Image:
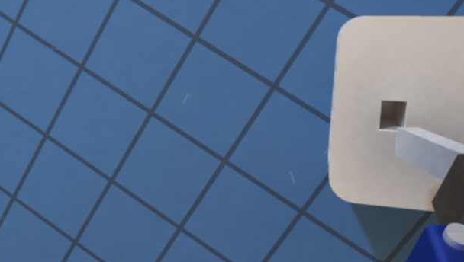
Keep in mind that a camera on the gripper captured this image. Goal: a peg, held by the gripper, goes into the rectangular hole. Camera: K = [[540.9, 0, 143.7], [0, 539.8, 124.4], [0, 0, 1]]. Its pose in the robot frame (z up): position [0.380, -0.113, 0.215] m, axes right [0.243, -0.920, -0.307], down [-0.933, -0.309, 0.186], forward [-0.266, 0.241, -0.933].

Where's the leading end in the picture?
(406, 141)
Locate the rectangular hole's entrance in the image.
(392, 115)
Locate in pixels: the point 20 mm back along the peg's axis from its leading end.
(443, 158)
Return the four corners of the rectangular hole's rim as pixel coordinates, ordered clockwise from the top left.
(381, 100), (407, 101), (404, 131), (379, 129)
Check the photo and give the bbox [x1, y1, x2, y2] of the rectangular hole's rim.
[379, 100, 407, 131]
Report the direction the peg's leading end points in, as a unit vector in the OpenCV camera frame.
[0.00, -0.19, 0.98]
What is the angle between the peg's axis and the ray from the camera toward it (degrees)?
29 degrees
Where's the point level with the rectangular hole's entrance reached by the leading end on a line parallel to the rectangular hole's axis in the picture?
(399, 131)
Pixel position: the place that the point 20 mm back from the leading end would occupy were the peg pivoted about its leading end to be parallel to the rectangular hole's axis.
(417, 157)
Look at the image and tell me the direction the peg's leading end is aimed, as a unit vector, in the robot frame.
[-0.09, 0.30, -0.95]
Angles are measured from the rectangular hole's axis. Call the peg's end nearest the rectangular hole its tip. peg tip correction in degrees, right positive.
18
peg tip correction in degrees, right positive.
18
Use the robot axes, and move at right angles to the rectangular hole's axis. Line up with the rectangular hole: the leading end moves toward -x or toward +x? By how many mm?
+x, 4 mm
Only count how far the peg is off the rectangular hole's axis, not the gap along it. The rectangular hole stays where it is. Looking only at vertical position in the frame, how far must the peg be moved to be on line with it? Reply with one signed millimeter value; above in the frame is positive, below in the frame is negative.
+5 mm
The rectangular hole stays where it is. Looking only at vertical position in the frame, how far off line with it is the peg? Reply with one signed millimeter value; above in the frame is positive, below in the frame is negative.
-5 mm
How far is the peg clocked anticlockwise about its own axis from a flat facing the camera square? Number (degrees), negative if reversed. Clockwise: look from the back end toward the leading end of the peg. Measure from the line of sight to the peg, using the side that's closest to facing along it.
23
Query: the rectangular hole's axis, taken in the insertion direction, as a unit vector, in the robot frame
[0.00, 0.00, -1.00]
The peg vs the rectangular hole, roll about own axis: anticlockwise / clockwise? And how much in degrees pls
0 degrees
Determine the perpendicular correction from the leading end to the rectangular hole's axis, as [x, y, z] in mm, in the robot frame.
[4.1, 3.5, 0.0]
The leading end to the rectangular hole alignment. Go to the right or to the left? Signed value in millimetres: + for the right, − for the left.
-2
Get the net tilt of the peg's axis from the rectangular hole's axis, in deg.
18 degrees
